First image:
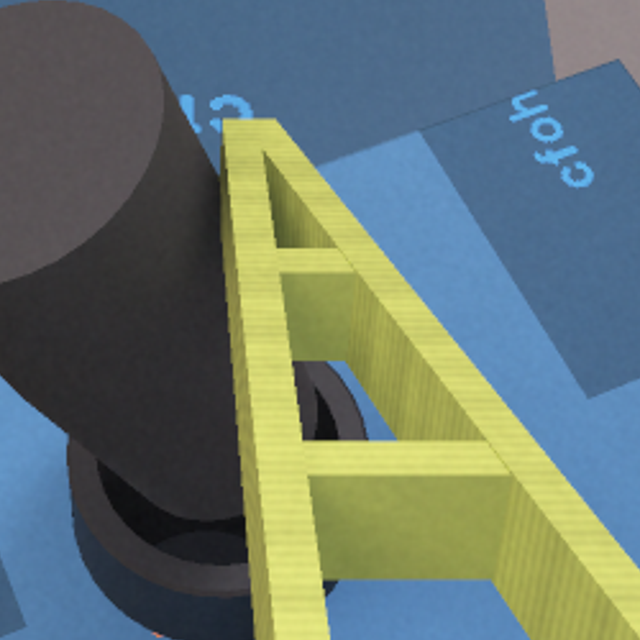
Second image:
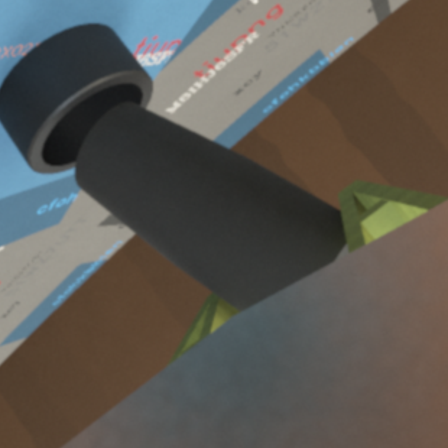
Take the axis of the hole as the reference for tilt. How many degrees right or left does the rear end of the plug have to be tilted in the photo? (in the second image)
18.5° left.
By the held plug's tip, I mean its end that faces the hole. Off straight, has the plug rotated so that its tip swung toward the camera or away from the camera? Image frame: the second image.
Away from the camera
